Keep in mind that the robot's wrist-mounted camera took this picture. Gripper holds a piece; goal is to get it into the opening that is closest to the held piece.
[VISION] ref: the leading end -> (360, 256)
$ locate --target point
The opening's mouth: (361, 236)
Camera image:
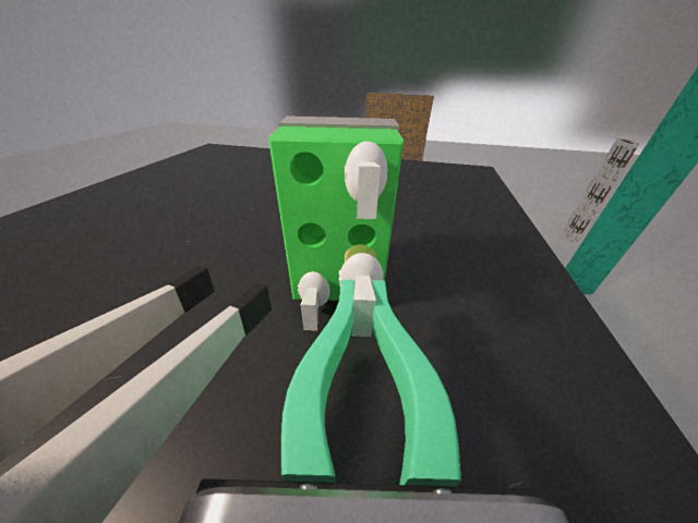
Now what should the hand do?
Shift the piece 1.8 mm to the right. Then push it straight in.
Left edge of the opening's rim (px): (347, 237)
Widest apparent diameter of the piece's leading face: 30 px
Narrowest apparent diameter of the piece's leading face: 23 px
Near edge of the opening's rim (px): (361, 224)
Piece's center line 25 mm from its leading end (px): (361, 280)
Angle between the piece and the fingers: 1 deg
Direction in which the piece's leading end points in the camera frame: [0.01, -0.62, 0.79]
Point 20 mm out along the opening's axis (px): (362, 250)
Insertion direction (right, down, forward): [0.02, -0.60, 0.80]
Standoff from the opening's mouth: 27.8 mm
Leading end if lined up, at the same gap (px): (362, 257)
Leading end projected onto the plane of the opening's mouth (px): (359, 236)
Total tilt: 1 deg
